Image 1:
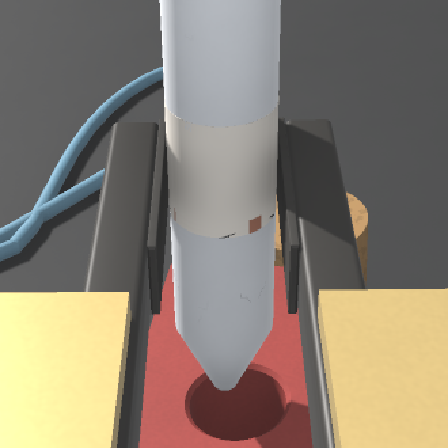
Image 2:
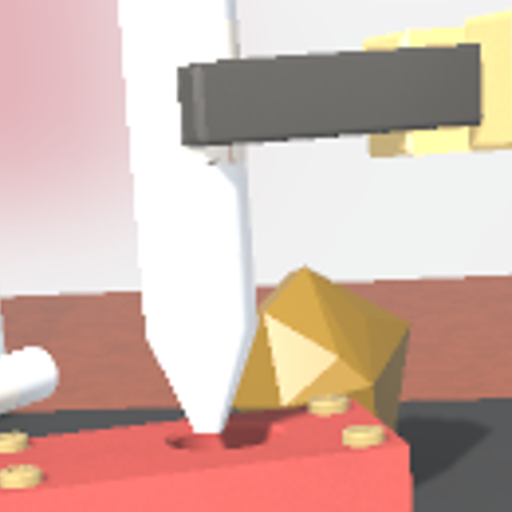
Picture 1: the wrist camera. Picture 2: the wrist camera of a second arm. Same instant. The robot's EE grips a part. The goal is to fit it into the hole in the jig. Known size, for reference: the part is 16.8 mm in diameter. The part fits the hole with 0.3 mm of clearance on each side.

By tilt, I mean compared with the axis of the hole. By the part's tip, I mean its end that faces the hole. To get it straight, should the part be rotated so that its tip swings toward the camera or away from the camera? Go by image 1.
Toward the camera
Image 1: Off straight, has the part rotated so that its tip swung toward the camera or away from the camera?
Away from the camera
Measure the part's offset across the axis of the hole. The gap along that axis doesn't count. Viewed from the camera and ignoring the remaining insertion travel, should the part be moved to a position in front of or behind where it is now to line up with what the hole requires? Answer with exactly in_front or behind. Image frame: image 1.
in_front
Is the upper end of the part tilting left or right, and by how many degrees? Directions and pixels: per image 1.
Right, 5 degrees
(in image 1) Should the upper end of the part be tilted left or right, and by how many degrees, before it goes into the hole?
Left, 5 degrees
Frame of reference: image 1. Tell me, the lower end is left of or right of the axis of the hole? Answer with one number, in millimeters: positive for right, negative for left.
-1.8
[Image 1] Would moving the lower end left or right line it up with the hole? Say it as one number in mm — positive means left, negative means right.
-1.8
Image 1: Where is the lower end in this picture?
x=224, y=381
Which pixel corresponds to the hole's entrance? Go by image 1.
x=237, y=399
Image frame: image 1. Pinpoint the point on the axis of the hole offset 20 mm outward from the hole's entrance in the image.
x=226, y=312
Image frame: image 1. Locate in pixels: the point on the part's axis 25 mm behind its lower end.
x=223, y=273
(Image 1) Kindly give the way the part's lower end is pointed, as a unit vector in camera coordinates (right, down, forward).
[0.02, 0.85, 0.52]
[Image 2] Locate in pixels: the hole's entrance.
x=225, y=435
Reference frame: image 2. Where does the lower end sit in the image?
x=209, y=431
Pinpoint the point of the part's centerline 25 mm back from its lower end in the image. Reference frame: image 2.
x=197, y=263
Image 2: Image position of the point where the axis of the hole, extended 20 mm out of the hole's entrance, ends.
x=214, y=304
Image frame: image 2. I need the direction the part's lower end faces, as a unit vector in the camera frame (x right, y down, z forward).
[0.08, 0.96, 0.27]
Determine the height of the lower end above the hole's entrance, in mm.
1.4
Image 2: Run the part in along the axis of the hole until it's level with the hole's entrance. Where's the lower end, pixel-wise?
x=210, y=441
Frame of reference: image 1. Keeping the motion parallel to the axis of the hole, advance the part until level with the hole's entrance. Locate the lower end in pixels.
x=225, y=387
